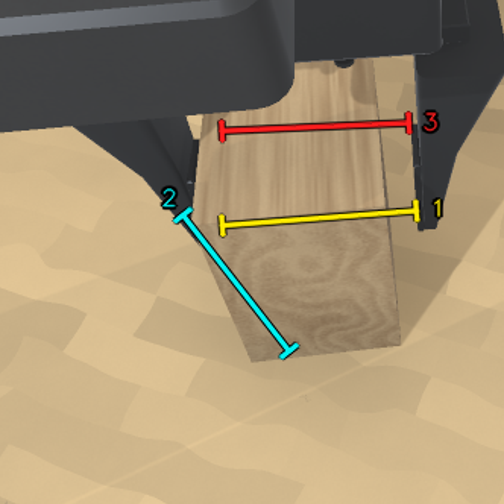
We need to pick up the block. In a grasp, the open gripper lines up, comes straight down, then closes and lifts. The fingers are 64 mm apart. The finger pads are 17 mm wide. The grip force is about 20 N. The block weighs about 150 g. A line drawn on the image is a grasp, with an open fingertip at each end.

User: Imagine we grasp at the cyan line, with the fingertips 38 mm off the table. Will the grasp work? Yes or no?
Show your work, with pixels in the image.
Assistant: Open fingertips: (182, 215) and (289, 351)
Way in: clear.
The fingers overlap it by 43 mm from their tips.
They meet a corner or a slope.
That's too steep for friction to hold.
Answer: No
